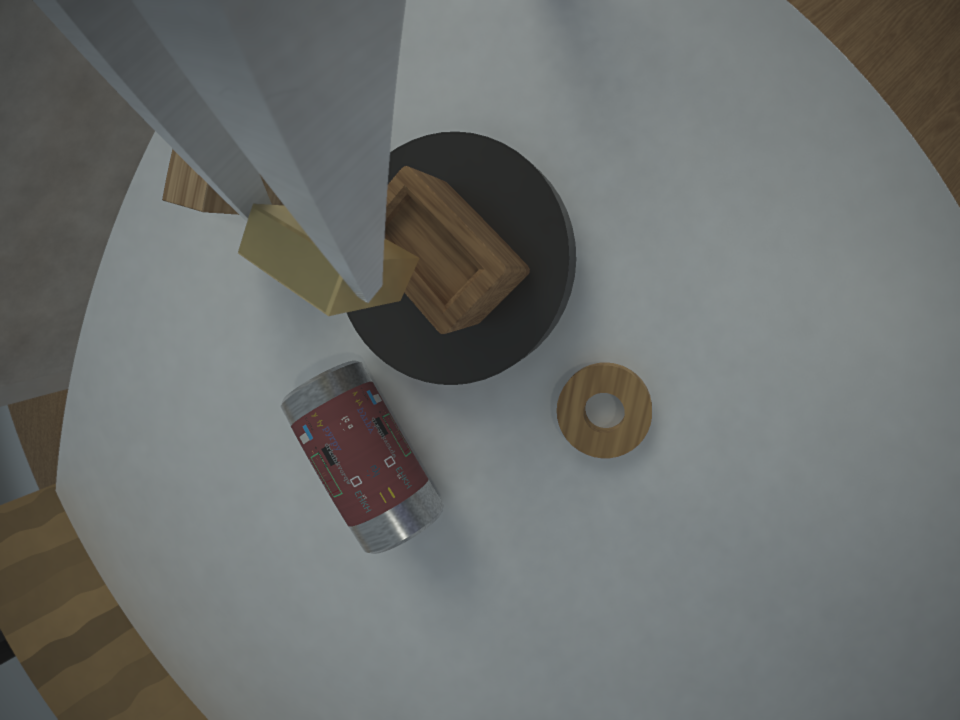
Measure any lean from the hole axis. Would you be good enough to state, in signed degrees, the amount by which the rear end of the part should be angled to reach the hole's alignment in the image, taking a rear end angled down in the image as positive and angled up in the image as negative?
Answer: -2.0°
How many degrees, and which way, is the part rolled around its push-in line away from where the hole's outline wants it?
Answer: 17.2° counterclockwise.
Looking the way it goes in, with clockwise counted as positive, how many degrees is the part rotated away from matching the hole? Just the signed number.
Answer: -17.2
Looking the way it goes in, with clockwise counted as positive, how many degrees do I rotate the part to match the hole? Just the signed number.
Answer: +17.2
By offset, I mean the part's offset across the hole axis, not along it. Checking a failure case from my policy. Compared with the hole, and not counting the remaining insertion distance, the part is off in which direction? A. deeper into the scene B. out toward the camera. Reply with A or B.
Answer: A
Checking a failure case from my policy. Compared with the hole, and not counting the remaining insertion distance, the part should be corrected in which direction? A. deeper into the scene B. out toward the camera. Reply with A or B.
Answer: B
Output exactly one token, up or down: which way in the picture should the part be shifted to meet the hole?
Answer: up
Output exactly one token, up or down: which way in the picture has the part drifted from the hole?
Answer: down
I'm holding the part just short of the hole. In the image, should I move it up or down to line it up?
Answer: up
